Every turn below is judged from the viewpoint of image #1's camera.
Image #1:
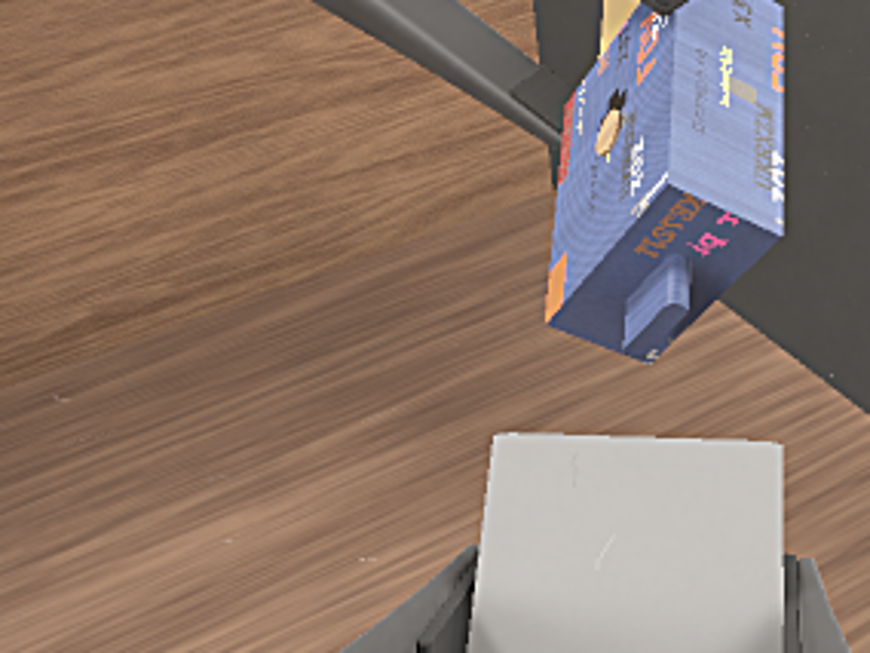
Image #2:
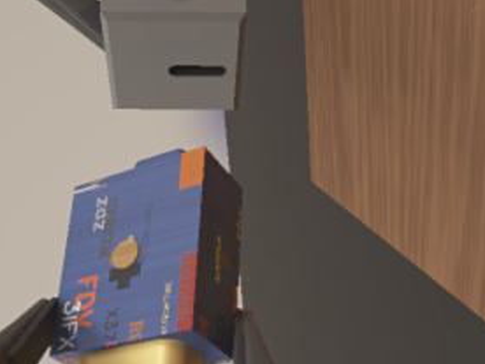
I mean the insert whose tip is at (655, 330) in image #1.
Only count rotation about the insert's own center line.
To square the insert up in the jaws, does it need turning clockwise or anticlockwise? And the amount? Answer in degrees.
Anticlockwise, 31 deg
